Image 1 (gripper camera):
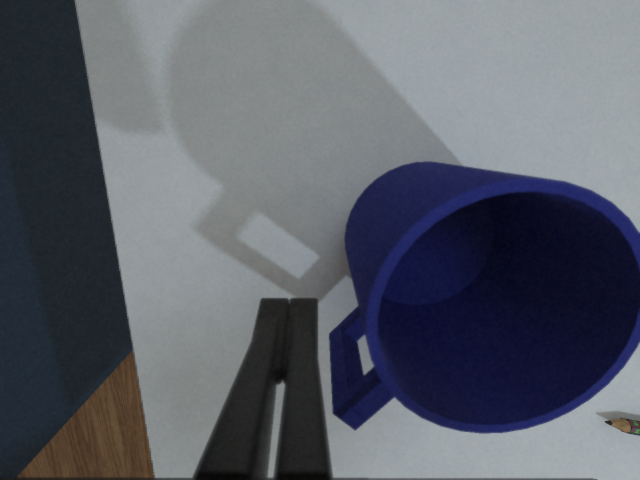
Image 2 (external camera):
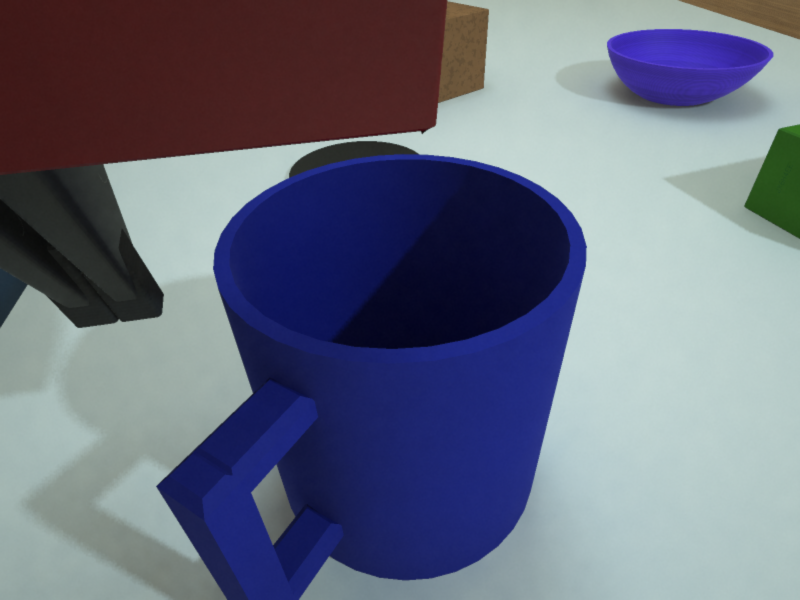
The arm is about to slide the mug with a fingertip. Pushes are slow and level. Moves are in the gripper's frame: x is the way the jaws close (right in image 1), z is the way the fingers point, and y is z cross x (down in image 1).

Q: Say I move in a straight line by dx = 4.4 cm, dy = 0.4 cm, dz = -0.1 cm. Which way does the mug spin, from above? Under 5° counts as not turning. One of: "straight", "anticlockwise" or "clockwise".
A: straight

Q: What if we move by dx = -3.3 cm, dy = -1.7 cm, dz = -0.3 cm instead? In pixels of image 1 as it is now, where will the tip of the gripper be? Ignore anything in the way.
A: [176, 271]

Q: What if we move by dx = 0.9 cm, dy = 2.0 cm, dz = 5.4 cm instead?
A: [317, 259]

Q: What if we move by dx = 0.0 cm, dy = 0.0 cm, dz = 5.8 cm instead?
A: [299, 220]

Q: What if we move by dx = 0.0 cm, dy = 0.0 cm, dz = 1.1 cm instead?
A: [292, 283]
